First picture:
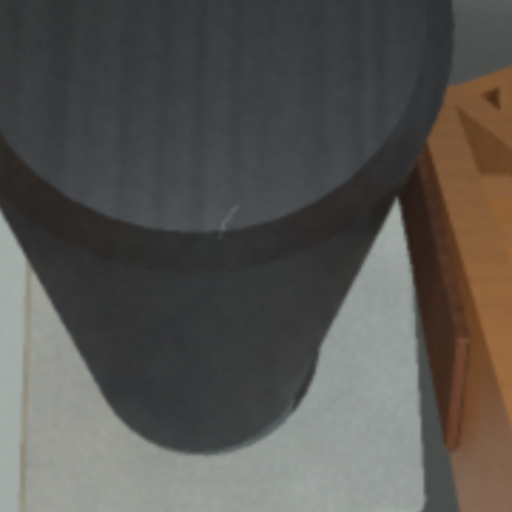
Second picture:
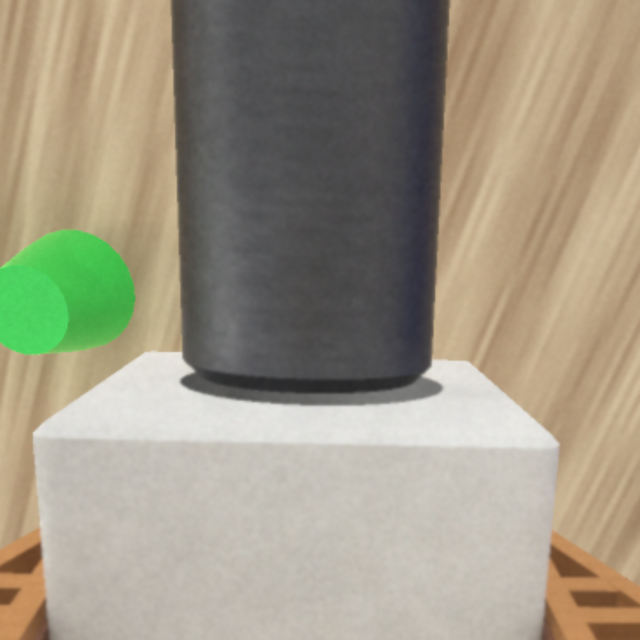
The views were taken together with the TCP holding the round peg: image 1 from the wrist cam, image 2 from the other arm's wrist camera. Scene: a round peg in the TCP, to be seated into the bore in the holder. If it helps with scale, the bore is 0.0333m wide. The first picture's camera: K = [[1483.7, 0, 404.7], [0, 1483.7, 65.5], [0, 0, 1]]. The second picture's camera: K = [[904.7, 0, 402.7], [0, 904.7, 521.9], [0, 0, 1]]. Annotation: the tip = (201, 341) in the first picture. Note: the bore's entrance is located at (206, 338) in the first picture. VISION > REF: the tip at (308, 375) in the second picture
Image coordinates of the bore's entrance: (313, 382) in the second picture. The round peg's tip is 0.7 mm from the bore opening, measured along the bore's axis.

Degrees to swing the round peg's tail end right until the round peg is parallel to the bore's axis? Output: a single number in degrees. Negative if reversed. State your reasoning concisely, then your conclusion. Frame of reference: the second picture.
Tip at (308, 375)
30 mm back along its center line: (311, 121)
If it were straight, that would be at (311, 121)
The difference has a component of 0.0 px right
At about 8.52 px/mm, that's 0.0 / 8.52 = 0.0 mm
Its tail end leans asin(0.0 / 30) = 0° that way
=> 0
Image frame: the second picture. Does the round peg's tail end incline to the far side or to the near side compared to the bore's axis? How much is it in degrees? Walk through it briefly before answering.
If it were straight, the round peg would be seen about 81° from end-on
It's seen about 81° from end-on
Its tail end leans 81 - 81 = 0°
=> 0°
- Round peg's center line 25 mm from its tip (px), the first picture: (201, 313)
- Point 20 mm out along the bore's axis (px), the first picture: (206, 315)
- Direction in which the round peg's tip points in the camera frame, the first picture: [-0.13, 0.32, 0.94]
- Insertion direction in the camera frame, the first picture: [-0.13, 0.32, 0.94]
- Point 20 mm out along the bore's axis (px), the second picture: (315, 217)
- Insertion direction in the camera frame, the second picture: [-0.04, 0.95, 0.30]
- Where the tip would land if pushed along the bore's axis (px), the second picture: (308, 381)
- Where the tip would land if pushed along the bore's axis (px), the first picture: (201, 342)
